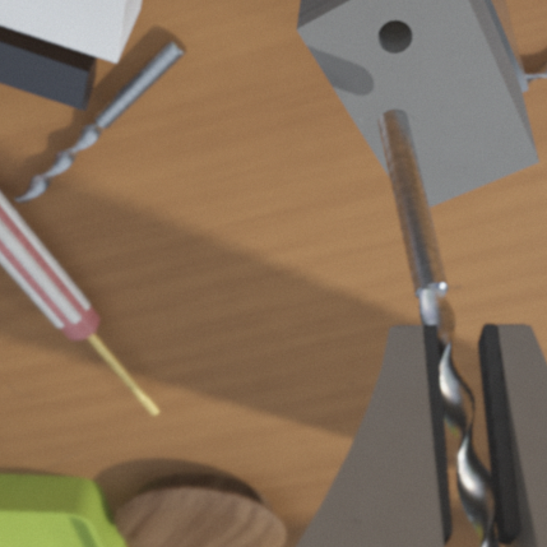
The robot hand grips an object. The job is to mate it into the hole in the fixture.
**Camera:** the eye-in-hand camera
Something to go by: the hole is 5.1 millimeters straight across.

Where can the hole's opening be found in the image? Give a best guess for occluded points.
x=395, y=37
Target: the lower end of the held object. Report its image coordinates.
x=392, y=117
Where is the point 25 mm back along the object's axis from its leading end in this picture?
x=423, y=256
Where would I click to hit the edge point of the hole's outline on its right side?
x=412, y=35
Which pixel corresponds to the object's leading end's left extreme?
x=380, y=119
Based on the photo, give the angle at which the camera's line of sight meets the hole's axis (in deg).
27.0
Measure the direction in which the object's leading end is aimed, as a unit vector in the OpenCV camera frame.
[-0.16, -0.91, 0.39]
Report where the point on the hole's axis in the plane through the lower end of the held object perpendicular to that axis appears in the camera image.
x=395, y=54
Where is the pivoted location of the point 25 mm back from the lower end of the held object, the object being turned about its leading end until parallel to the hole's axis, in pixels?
x=395, y=223
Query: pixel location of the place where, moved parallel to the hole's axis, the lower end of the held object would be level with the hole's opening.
x=391, y=99
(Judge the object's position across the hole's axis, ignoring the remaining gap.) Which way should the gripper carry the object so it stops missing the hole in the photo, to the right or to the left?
It should carry it to the right.
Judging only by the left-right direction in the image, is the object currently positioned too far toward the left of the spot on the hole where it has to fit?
Yes
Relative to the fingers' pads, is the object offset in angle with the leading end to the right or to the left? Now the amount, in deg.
8.2° left
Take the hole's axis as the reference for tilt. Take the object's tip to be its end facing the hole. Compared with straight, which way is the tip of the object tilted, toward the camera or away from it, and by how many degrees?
Toward the camera, 17.9°
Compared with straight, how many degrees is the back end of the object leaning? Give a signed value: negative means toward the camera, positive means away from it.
+17.9°
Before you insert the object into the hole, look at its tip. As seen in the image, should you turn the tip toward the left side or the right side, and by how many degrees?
The right side, 8.6 degrees
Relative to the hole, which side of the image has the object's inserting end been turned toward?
Left
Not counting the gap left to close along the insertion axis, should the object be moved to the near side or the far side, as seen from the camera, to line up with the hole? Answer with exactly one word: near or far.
near
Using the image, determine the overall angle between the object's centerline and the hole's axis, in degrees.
19.8
